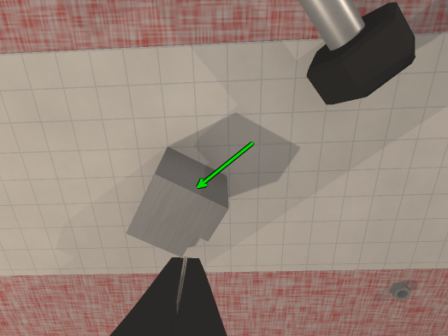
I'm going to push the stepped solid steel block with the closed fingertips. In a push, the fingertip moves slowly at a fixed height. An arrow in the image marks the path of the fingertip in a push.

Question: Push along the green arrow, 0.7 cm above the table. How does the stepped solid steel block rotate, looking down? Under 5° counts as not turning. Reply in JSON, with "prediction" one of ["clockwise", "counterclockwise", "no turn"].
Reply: {"prediction": "clockwise"}
